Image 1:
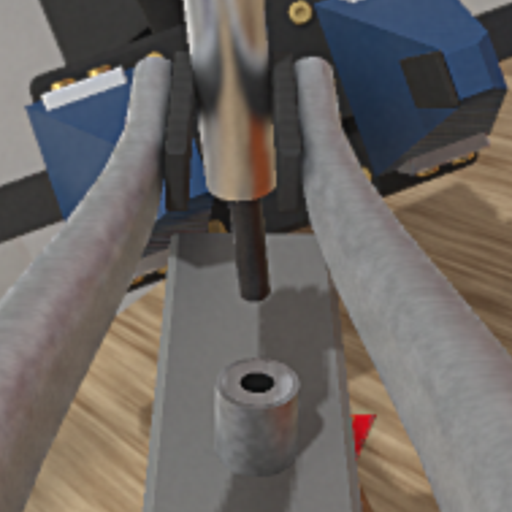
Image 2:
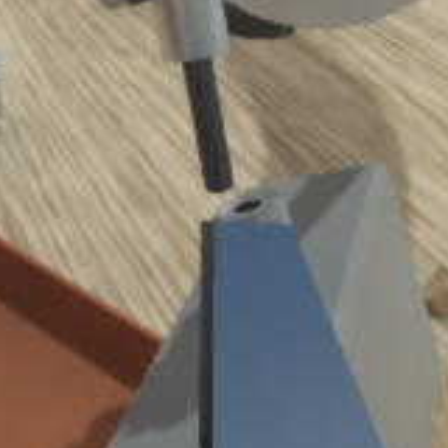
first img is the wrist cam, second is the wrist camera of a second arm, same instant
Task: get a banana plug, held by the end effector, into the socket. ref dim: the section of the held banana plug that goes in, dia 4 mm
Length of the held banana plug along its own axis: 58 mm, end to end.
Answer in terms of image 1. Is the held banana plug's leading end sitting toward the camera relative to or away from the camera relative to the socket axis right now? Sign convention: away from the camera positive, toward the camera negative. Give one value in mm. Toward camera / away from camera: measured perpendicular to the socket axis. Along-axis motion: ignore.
9.3

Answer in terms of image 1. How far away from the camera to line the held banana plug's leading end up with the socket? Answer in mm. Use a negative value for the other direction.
-9.3

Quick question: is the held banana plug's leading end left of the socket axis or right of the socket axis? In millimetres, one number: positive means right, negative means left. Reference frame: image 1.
-0.4

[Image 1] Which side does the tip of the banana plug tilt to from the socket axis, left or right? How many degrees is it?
Right, 5°

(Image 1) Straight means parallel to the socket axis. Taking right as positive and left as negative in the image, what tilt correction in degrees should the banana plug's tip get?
-5°

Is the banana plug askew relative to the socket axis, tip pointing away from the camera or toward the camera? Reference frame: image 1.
Away

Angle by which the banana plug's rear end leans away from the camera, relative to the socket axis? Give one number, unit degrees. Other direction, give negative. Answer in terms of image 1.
-7
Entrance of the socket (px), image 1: x=257, y=382
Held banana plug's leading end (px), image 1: x=255, y=295
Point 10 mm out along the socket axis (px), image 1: x=258, y=313
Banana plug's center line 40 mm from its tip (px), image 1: x=225, y=19
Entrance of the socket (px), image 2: x=247, y=206
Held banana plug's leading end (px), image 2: x=220, y=190
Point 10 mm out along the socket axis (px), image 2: x=226, y=141
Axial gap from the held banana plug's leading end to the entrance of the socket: 6.5 mm
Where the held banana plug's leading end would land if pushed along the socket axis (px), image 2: x=234, y=235
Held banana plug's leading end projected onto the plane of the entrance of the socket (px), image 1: x=254, y=338

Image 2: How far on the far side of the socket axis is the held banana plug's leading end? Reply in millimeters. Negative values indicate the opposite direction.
-8.9

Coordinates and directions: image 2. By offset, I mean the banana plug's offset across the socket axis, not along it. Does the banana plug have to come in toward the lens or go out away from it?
out
